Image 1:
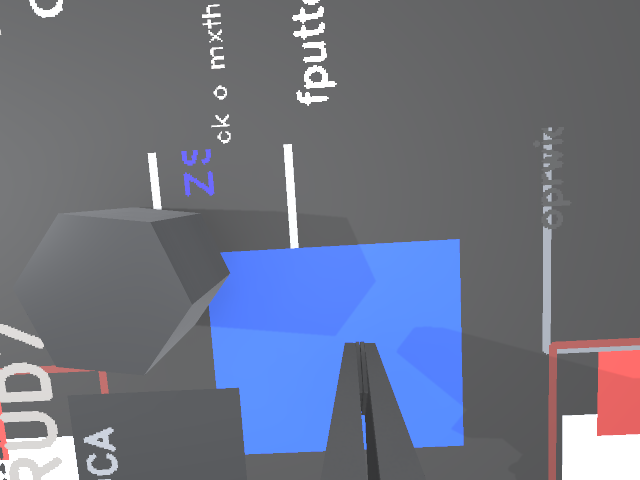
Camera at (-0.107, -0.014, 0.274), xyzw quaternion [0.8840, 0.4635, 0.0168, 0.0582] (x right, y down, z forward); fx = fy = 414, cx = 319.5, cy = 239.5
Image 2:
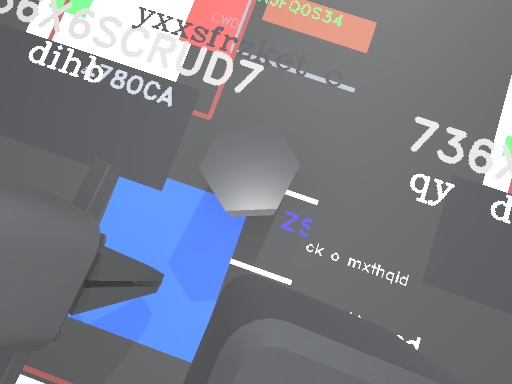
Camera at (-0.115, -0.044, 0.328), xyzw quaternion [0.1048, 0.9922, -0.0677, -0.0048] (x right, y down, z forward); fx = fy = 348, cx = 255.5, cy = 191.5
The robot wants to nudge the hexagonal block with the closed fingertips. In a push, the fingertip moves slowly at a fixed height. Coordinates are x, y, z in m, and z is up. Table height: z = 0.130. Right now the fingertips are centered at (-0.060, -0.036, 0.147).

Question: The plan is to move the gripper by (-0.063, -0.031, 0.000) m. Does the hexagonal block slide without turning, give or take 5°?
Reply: No.
